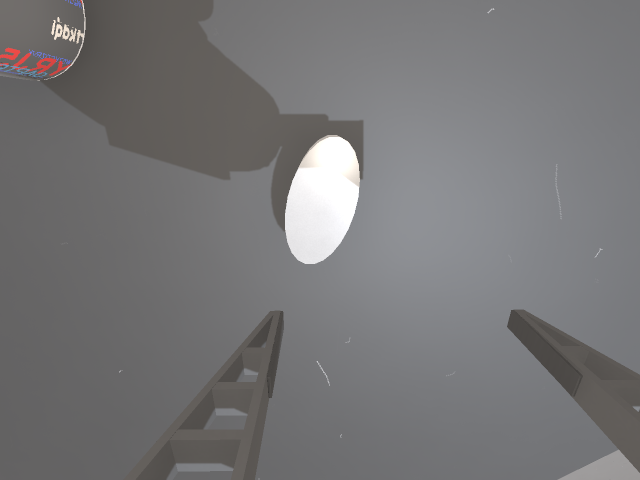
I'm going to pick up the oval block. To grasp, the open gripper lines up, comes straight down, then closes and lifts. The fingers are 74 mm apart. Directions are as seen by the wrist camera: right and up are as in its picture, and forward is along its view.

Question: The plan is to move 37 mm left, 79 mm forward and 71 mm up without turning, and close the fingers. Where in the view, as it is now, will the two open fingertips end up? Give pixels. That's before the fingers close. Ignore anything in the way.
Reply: (237, 164) and (362, 164)

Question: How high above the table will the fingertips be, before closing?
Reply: 13 mm

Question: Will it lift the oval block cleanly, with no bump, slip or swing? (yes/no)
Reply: yes

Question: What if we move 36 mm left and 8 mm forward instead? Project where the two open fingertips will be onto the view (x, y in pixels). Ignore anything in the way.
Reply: (186, 313) and (394, 312)
